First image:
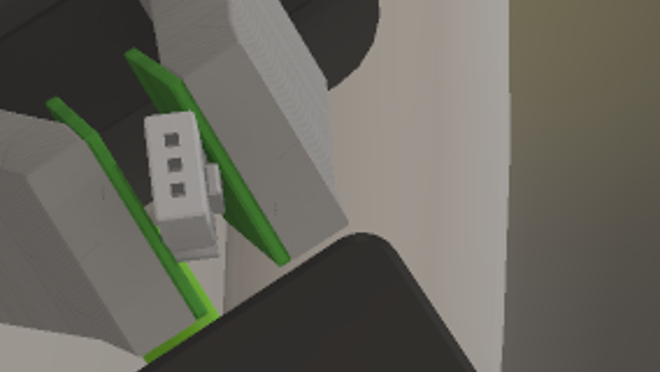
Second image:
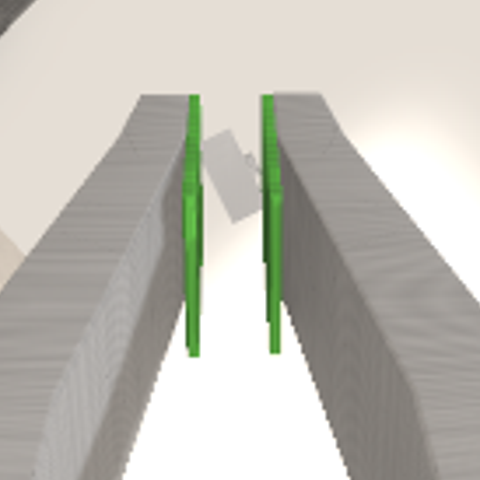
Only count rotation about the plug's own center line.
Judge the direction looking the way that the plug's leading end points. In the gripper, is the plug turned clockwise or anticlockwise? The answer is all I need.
Anticlockwise

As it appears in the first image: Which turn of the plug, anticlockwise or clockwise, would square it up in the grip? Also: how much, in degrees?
25° anticlockwise
